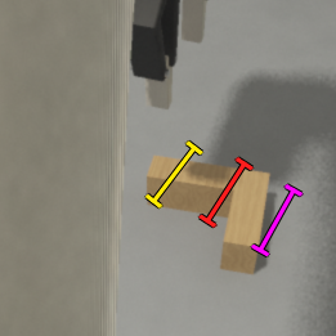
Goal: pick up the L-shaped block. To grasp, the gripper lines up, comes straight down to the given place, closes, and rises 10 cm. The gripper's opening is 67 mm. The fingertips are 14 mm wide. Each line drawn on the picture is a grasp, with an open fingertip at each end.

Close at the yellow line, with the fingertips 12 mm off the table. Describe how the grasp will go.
It's held firmly, and lifts cleanly.
